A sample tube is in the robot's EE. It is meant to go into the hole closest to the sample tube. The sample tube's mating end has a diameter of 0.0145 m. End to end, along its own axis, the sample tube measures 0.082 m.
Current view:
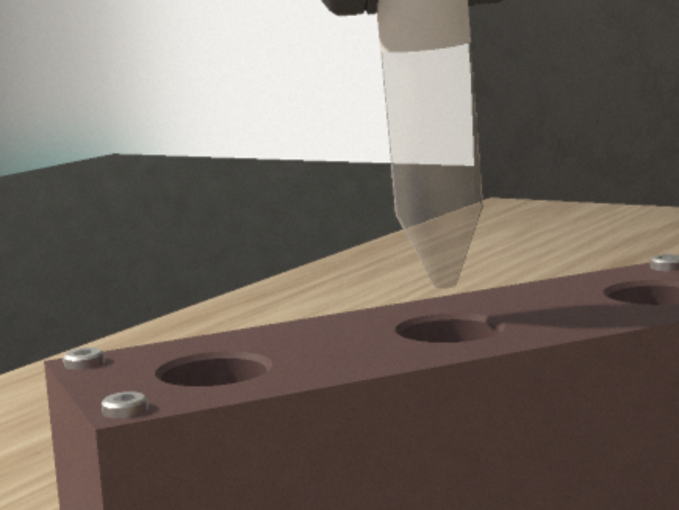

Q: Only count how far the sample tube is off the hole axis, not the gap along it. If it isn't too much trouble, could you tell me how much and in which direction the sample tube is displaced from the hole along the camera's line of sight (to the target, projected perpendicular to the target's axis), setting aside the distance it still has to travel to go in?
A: 4.6 mm away from the camera
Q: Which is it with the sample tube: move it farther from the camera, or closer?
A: Move it closer to the camera, 4.6 mm.
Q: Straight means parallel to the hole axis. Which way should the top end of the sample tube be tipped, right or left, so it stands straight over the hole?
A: It should be tipped right.
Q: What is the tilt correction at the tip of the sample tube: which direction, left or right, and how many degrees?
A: Left, 2°
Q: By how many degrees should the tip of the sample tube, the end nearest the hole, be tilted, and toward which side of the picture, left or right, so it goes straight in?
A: 2° to the left
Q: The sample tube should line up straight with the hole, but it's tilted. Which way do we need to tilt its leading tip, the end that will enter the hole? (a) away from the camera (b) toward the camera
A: b
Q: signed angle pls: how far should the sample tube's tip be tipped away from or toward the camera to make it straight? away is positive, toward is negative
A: -2°
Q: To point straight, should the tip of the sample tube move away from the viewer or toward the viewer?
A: toward
